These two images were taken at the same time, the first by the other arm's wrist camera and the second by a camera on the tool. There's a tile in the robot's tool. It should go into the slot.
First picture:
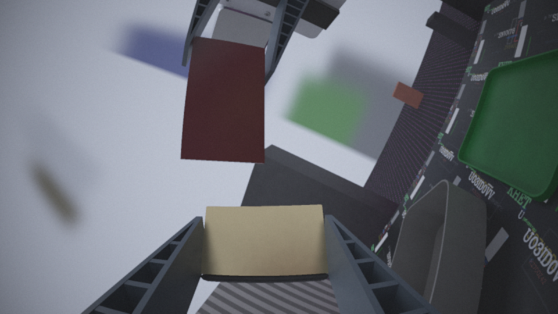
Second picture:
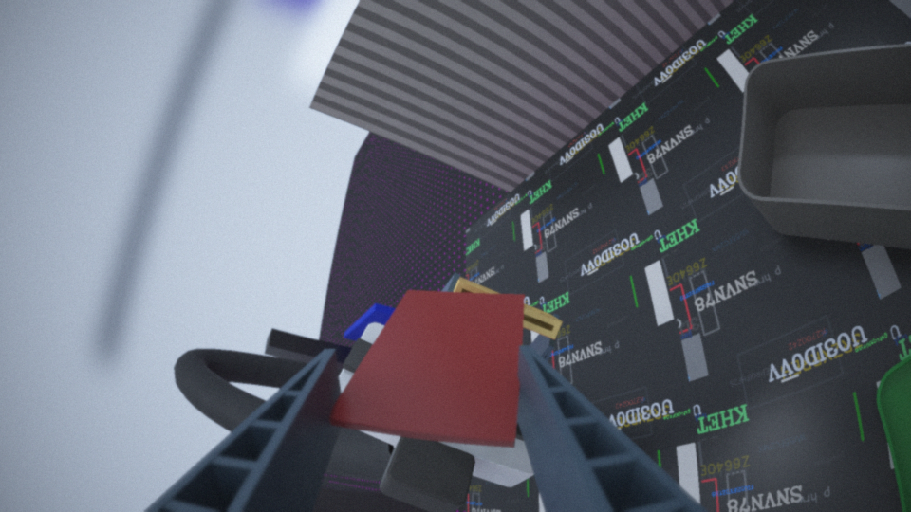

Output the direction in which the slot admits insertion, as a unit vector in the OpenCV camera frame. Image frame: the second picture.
[0.03, 0.02, 1.00]
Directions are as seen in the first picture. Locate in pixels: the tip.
(223, 161)
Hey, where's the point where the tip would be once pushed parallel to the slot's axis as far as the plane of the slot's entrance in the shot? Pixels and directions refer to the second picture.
(465, 290)
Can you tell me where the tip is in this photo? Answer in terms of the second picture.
(465, 295)
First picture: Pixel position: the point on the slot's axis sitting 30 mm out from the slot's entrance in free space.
(264, 146)
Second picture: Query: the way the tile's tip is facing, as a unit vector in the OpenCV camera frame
[0.17, -0.35, 0.92]
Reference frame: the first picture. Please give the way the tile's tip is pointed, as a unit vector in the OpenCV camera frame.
[0.01, 0.99, -0.17]
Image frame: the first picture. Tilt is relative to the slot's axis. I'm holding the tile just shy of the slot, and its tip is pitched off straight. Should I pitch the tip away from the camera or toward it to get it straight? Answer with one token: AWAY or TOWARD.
TOWARD
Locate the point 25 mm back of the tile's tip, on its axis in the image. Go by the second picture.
(451, 335)
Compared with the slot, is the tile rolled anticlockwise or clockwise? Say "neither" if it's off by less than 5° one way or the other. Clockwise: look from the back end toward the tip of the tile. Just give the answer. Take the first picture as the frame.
anticlockwise
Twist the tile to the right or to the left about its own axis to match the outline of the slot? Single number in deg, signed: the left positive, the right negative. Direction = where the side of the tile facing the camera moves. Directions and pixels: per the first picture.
23
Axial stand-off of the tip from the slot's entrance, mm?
23.1 mm
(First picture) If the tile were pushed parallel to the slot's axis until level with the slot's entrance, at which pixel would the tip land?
(218, 210)
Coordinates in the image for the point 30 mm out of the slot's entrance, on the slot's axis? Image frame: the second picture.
(517, 321)
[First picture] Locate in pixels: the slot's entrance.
(264, 209)
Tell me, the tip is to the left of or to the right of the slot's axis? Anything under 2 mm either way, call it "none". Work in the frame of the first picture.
left
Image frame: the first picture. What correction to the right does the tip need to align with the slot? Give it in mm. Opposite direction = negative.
17.9
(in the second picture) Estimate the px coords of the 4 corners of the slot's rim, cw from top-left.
(462, 288), (554, 325), (552, 331), (460, 294)
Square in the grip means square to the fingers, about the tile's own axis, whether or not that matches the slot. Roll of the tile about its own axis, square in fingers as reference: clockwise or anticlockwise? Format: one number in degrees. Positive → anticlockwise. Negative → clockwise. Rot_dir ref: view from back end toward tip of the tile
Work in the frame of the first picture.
2
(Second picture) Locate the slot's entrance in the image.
(507, 310)
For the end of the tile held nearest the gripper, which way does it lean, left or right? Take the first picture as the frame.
left
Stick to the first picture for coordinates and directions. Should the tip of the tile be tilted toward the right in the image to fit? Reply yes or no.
no
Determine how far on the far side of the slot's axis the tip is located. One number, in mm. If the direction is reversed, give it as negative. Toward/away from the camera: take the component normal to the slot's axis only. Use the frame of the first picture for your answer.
3.5
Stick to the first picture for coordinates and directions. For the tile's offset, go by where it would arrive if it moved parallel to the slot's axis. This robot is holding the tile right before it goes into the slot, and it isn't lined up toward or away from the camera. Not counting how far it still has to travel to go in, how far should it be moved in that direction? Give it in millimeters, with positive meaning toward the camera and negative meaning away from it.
+3.5 mm
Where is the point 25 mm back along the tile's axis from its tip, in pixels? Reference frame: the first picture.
(225, 108)
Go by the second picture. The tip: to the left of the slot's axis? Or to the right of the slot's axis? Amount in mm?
16.4 mm left
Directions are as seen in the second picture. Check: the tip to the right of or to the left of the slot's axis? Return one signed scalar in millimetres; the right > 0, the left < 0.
-16.4
